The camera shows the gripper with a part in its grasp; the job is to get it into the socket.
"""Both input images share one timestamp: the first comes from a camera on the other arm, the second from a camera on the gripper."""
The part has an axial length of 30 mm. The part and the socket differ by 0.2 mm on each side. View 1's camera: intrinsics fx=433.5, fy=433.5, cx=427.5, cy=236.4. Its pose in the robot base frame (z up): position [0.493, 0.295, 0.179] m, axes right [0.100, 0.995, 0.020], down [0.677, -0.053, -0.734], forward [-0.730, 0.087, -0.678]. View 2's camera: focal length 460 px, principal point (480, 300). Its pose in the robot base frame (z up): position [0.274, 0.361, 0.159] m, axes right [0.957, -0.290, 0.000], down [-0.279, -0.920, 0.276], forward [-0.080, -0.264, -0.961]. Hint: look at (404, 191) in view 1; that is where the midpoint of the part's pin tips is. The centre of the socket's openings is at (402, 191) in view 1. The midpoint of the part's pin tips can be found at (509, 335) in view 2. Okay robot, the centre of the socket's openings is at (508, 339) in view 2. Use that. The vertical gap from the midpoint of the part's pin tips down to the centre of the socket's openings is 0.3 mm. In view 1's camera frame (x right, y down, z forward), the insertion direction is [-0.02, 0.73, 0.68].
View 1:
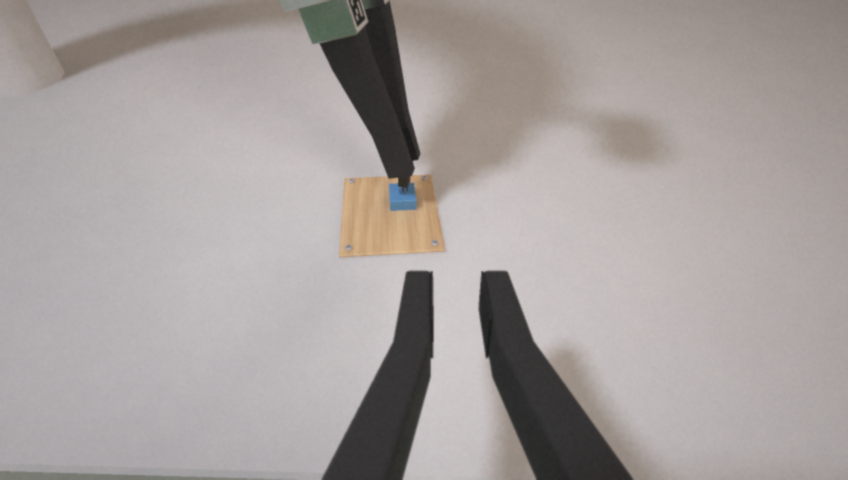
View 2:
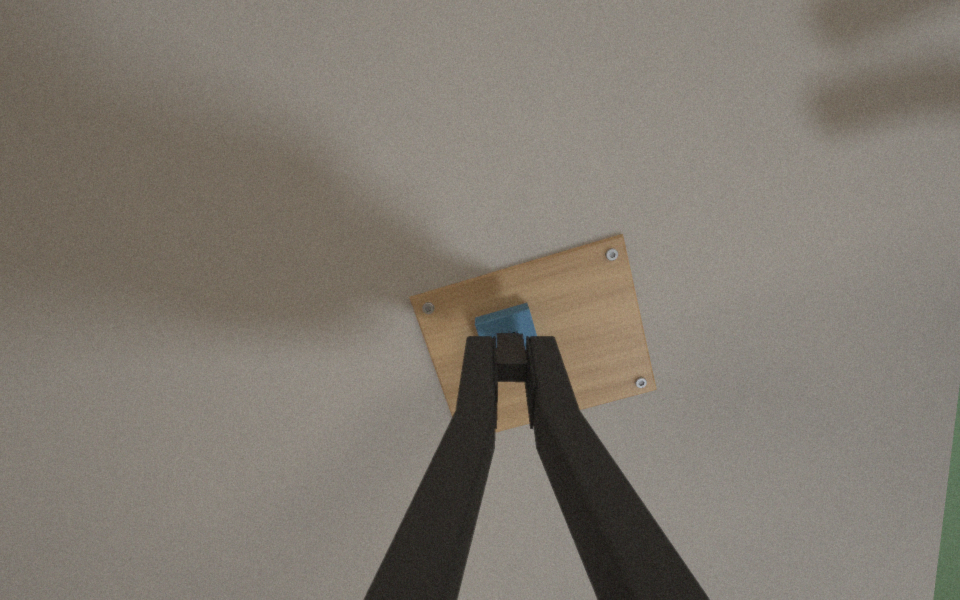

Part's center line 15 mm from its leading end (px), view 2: (510, 352)
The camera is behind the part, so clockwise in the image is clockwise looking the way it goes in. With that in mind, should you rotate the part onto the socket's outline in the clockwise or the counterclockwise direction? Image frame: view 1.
Rotate it in the counterclockwise direction.
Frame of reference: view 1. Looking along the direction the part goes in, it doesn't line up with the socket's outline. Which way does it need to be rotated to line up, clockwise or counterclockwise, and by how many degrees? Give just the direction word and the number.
counterclockwise 17
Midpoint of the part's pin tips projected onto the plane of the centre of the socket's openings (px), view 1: (404, 191)
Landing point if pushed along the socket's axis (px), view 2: (509, 334)
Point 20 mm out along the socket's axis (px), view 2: (512, 362)
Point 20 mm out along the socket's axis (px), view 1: (401, 165)
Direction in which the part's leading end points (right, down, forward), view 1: [-0.02, 0.76, 0.65]
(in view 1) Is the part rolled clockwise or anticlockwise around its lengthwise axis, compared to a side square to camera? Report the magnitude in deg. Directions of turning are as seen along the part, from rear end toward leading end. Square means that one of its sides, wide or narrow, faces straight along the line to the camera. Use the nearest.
Hard to tell from this view: somewhere between 39° clockwise and 4° anticlockwise. A closer look or another angle would help.
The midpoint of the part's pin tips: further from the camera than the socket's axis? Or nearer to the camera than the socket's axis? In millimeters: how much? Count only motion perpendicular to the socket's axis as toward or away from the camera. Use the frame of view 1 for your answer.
Nearer, 0.5 mm
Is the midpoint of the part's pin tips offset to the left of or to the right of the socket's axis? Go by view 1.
Right
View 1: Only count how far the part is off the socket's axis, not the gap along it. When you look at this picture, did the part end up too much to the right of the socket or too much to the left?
right
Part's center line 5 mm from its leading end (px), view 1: (404, 185)
